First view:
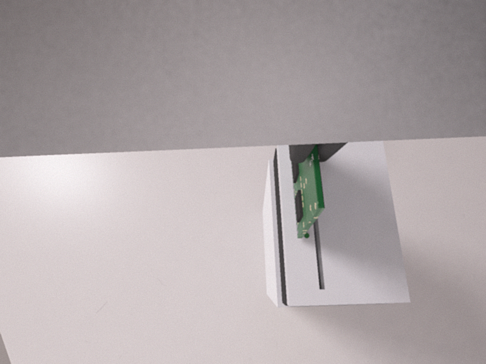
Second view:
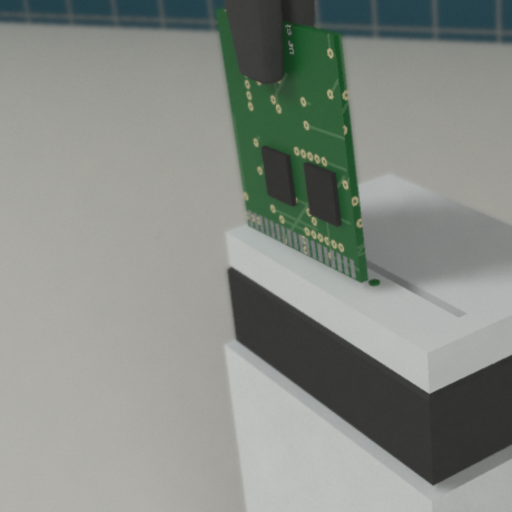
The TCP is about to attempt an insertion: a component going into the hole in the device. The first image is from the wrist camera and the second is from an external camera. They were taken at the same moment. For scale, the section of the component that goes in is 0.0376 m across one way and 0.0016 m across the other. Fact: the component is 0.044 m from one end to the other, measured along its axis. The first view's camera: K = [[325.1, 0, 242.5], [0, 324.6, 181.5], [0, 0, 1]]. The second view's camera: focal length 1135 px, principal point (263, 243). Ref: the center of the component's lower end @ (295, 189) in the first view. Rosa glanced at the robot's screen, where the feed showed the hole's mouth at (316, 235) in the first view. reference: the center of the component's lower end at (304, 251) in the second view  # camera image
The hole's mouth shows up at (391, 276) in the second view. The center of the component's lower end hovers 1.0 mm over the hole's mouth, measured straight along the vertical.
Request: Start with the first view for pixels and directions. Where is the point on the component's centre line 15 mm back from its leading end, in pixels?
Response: (299, 175)
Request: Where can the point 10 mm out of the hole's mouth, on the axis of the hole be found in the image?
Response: (322, 231)
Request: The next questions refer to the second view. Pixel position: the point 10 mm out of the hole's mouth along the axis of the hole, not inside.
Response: (388, 225)
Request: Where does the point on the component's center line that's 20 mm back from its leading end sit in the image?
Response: (290, 150)
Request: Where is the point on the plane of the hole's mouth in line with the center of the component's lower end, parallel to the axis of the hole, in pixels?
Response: (304, 256)
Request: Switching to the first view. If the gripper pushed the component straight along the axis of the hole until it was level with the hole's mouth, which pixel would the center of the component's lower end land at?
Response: (294, 189)
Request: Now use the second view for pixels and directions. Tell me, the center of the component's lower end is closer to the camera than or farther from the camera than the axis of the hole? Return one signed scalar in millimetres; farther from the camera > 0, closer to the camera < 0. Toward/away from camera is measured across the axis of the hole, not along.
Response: 11
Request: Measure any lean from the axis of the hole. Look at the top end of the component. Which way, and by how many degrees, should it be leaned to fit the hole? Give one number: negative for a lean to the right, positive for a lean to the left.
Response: -2°
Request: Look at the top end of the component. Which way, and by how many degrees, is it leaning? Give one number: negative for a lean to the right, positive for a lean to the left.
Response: +2°
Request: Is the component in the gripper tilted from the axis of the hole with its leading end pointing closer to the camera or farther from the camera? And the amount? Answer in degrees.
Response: 2 degrees closer
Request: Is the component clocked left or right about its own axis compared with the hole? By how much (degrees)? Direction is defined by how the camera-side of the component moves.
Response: 0 degrees
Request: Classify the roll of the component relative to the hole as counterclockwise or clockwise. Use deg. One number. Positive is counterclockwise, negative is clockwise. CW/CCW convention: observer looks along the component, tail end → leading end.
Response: 0
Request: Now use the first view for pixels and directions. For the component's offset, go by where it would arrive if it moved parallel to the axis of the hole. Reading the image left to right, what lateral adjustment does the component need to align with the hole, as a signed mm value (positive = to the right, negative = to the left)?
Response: +7 mm
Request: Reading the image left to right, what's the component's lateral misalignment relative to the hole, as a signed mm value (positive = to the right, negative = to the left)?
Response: -7 mm
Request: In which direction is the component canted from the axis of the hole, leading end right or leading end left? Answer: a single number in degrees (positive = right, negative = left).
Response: 1
